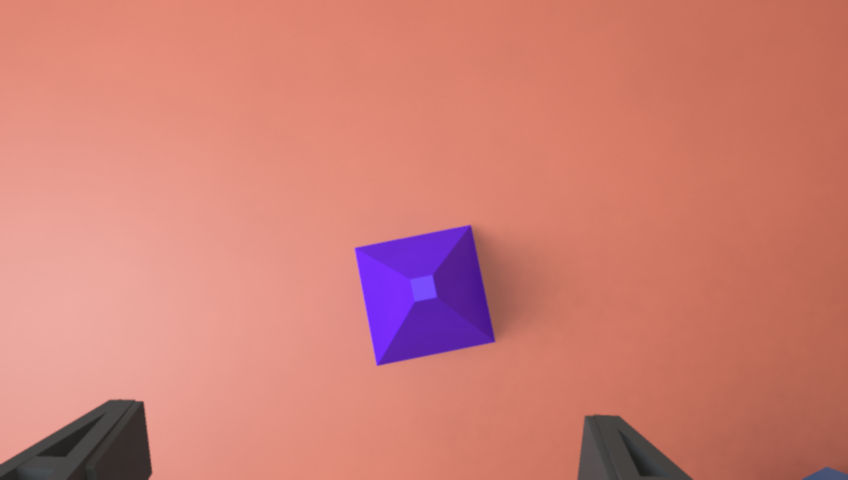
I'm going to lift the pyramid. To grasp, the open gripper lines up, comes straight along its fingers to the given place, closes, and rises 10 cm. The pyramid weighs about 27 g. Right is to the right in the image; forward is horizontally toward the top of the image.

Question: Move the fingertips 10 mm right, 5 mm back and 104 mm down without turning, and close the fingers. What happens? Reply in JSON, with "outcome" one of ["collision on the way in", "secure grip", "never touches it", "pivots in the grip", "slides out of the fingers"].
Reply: {"outcome": "never touches it"}
